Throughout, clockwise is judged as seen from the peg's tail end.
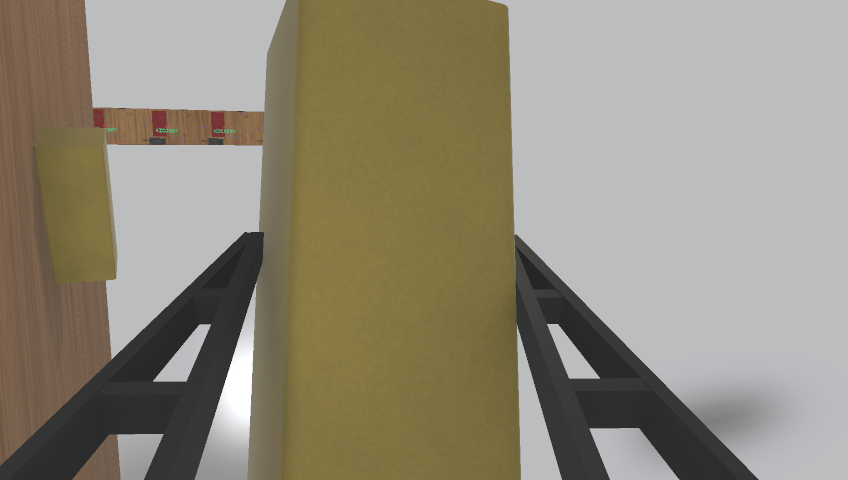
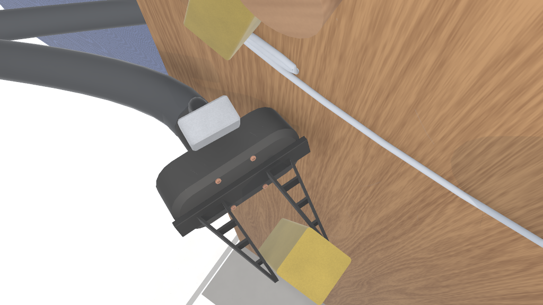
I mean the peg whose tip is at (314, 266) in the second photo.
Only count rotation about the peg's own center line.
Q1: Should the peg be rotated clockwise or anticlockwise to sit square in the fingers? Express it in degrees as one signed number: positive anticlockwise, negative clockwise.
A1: 19

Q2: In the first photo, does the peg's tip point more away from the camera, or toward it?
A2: away

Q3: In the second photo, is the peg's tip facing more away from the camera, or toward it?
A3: toward
